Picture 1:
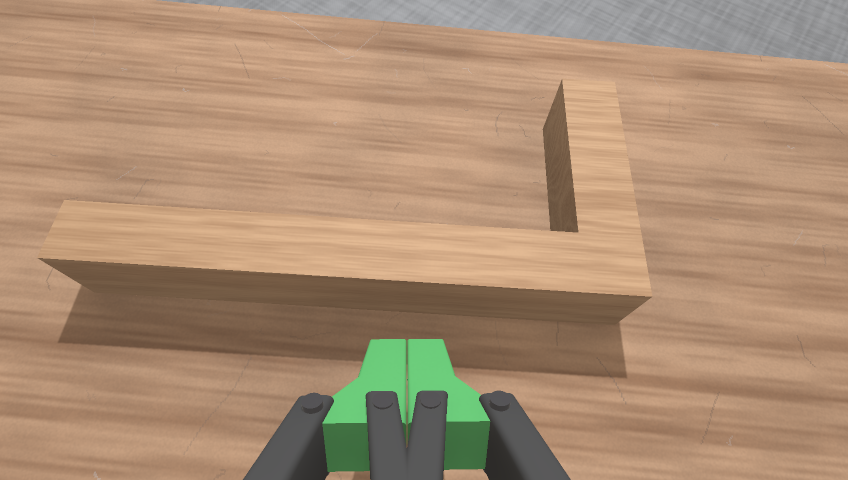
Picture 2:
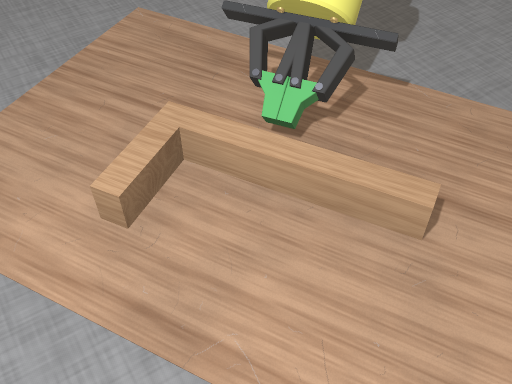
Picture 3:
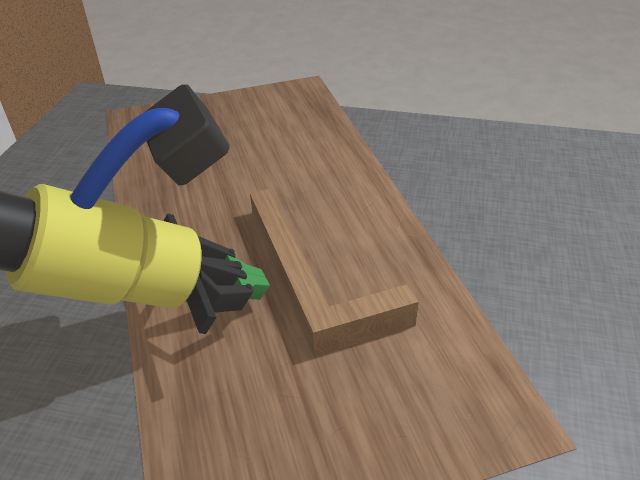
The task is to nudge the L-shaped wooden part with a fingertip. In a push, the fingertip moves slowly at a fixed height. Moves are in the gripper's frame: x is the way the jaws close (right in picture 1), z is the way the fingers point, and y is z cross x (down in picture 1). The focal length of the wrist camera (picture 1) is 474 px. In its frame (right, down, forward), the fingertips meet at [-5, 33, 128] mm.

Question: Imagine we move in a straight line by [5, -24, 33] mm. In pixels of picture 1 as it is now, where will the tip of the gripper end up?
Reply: [423, 227]

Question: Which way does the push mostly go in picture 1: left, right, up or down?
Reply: up

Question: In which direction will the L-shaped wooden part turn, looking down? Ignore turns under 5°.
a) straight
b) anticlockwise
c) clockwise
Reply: a

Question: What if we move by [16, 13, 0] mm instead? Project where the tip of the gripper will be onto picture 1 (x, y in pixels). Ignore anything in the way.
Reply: [463, 395]

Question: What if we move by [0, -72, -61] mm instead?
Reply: [406, 193]

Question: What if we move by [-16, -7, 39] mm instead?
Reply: [360, 266]

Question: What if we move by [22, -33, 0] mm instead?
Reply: [496, 255]

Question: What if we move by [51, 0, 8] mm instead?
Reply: [581, 340]
